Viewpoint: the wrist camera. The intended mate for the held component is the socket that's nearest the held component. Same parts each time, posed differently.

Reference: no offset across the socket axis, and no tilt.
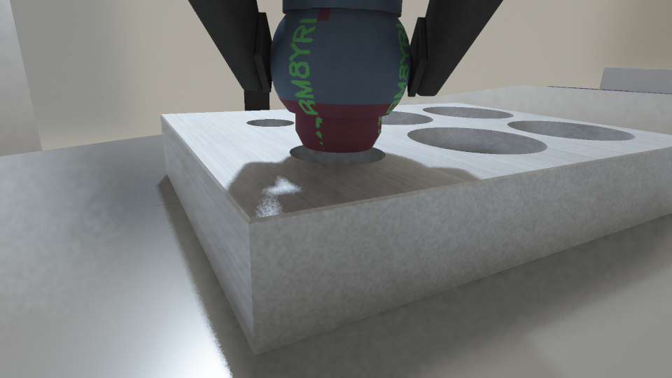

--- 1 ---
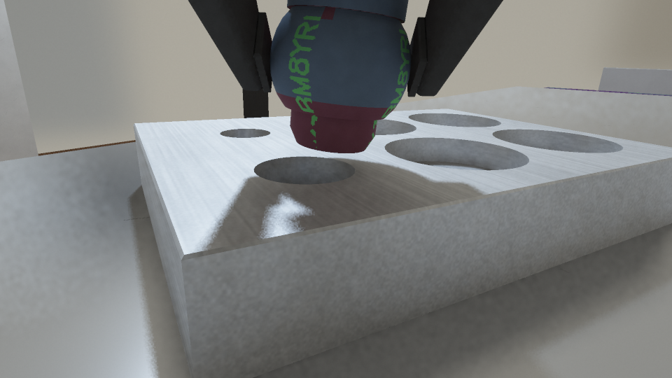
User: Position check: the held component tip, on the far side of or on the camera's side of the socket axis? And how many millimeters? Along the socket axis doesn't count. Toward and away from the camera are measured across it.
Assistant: Far side, 7 mm

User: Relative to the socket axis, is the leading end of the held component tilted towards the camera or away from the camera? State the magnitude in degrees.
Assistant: 0°

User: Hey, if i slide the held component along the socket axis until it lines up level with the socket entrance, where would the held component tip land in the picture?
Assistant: [330, 162]

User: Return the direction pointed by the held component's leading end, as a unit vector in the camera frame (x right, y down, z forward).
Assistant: [-0.12, 0.94, 0.32]

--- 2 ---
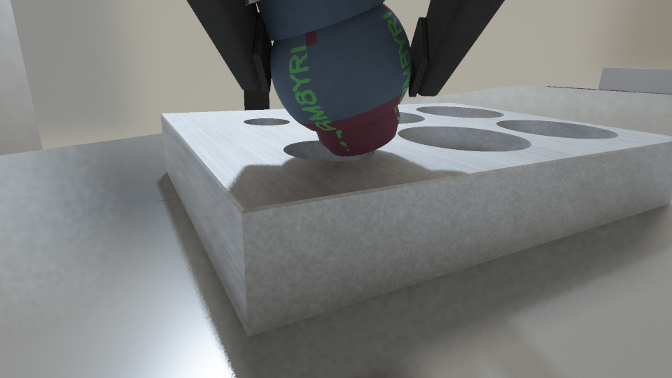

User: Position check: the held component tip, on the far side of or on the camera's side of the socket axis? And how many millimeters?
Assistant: Camera's side, 2 mm

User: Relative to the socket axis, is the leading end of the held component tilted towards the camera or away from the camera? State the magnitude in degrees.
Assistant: Away, 11°

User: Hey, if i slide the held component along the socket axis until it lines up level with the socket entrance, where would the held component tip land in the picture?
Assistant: [362, 152]

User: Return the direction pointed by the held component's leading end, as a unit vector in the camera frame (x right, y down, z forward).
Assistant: [0.30, 0.83, 0.46]

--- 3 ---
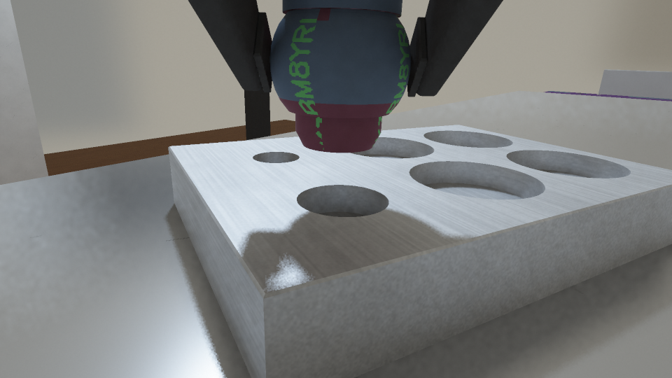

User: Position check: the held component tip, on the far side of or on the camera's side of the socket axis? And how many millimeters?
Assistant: 0 mm

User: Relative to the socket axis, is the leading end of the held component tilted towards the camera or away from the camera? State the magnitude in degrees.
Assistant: 0°

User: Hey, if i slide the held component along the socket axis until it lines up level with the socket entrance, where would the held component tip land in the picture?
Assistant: [336, 198]

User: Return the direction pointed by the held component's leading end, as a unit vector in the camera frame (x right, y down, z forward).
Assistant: [-0.03, 0.95, 0.32]

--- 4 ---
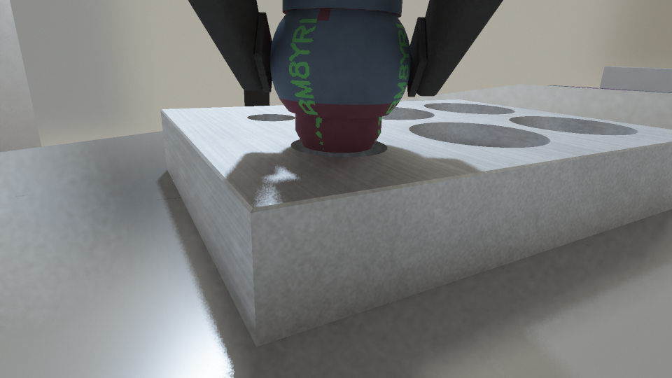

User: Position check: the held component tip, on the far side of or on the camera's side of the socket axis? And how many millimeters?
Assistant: 0 mm

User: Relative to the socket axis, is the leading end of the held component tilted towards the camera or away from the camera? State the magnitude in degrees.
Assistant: 0°

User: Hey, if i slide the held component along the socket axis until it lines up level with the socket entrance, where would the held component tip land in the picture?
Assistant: [337, 145]

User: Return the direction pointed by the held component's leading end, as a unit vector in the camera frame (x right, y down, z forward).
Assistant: [-0.03, 0.95, 0.32]

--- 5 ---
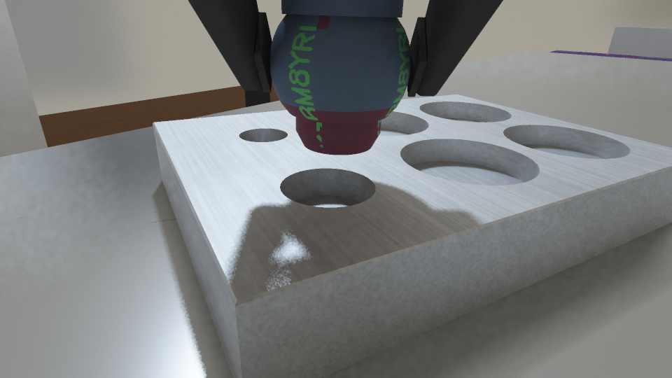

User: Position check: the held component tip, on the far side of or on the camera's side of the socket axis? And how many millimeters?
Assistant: Far side, 6 mm

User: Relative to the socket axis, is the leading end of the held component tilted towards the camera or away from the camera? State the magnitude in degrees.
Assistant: 0°

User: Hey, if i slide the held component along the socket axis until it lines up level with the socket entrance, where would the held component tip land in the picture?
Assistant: [336, 178]

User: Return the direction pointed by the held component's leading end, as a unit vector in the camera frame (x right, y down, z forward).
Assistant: [-0.03, 0.91, 0.41]

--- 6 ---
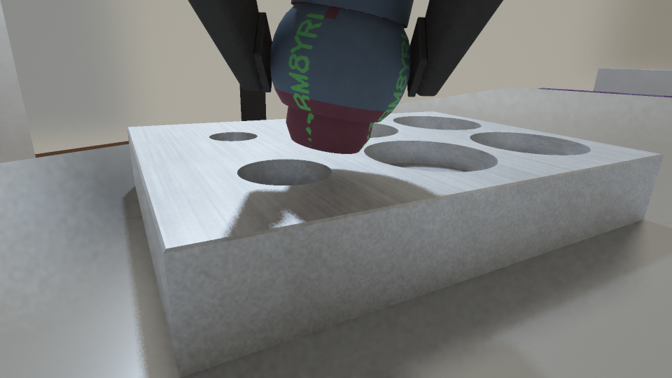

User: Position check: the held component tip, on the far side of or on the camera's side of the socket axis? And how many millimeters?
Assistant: Camera's side, 1 mm

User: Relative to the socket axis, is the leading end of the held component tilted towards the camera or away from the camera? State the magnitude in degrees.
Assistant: Away, 1°

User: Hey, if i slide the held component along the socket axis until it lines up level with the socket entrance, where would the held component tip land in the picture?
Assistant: [325, 172]

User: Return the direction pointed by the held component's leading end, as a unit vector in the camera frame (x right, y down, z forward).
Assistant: [-0.19, 0.93, 0.32]

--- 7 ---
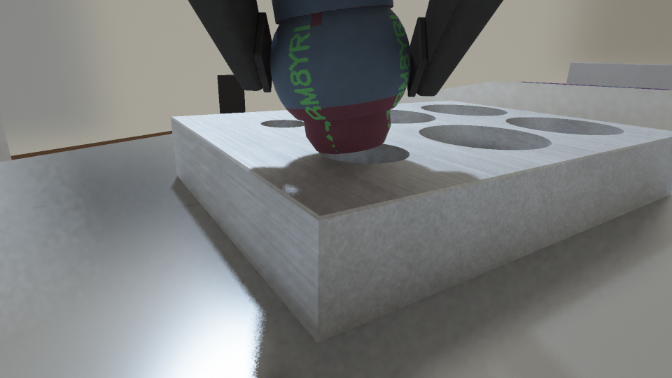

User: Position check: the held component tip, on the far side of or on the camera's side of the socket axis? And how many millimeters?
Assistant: Camera's side, 6 mm

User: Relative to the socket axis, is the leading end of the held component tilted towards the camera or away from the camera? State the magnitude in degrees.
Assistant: Away, 1°

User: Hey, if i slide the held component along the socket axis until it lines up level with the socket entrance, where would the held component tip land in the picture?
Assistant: [349, 155]

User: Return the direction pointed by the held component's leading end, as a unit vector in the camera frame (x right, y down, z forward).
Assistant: [0.13, 0.93, 0.33]
